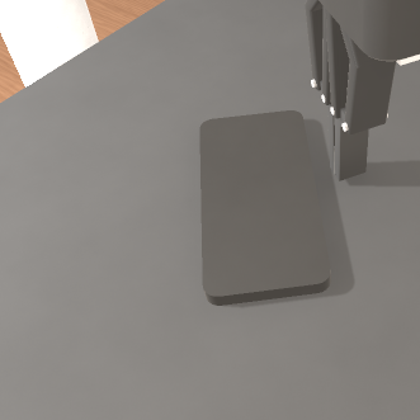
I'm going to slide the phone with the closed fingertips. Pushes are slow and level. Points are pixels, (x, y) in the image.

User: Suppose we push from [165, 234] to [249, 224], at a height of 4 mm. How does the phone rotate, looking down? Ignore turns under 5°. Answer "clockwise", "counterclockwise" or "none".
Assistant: counterclockwise
